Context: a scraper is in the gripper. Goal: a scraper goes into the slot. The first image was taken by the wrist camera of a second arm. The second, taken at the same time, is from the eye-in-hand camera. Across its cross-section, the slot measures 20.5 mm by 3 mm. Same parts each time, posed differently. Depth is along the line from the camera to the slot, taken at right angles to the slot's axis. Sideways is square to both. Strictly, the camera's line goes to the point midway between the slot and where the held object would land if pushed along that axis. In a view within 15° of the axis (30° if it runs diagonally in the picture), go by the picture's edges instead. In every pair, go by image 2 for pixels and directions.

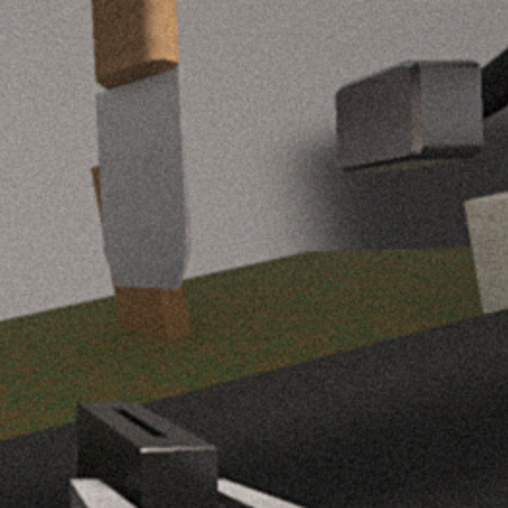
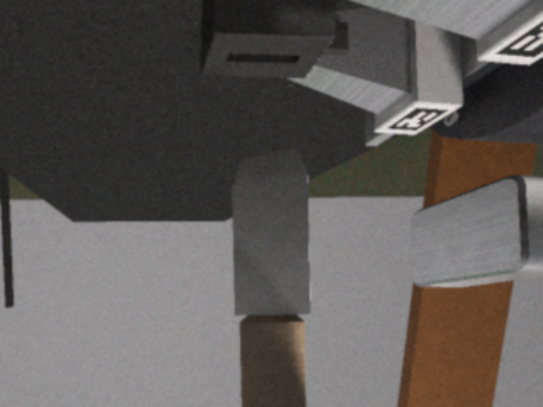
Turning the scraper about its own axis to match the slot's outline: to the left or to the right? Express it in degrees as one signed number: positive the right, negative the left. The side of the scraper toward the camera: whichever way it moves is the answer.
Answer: 31.5
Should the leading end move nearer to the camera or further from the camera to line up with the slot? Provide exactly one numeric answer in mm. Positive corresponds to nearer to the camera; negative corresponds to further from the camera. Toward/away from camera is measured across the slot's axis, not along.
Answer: -2
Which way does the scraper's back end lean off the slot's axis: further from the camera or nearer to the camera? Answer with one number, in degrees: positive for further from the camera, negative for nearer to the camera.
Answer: 5.1
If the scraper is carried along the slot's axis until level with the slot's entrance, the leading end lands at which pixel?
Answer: x=269, y=52
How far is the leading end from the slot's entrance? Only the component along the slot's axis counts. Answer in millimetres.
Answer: 30 mm

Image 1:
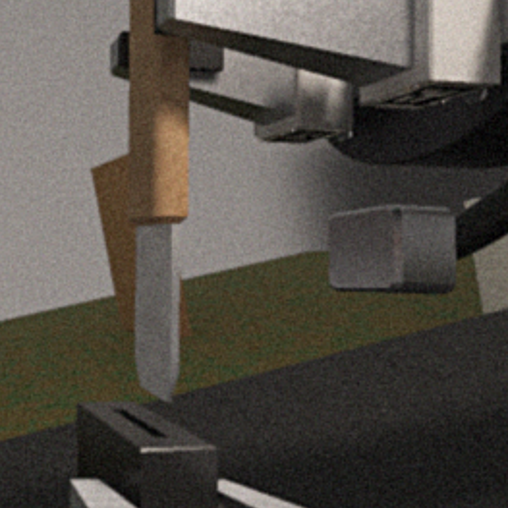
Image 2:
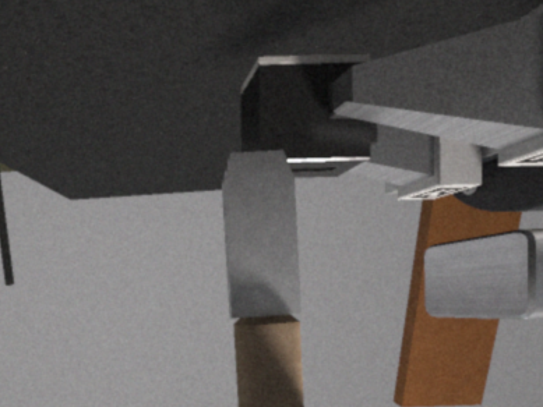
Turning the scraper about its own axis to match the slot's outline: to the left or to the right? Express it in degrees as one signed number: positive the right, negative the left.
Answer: -2.2
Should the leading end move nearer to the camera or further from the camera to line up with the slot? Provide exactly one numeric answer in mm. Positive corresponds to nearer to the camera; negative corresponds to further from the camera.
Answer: -23
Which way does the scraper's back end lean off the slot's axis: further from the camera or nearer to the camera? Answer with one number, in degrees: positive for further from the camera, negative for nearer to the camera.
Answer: 1.1
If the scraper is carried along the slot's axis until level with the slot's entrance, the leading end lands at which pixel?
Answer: x=256, y=150
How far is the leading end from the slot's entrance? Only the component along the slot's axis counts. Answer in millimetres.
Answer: 0 mm

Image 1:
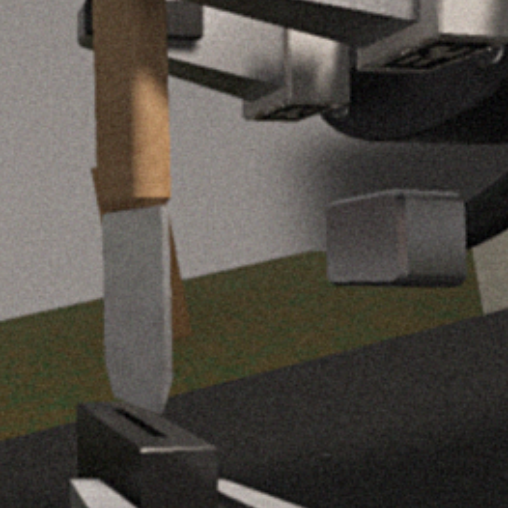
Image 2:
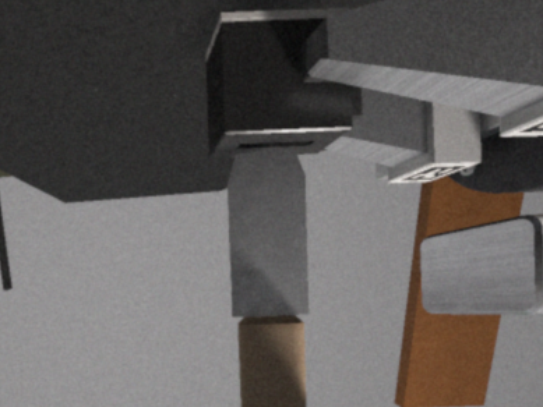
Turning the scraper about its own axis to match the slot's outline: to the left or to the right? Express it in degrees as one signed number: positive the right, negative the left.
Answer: 14.3
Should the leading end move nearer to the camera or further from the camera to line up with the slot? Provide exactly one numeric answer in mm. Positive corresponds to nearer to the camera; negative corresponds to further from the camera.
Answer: -4
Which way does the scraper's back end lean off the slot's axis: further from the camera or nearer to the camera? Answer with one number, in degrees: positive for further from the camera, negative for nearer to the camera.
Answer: 1.2
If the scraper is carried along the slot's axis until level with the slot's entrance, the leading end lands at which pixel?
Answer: x=263, y=141
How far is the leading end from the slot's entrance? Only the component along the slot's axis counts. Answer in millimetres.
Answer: 2 mm
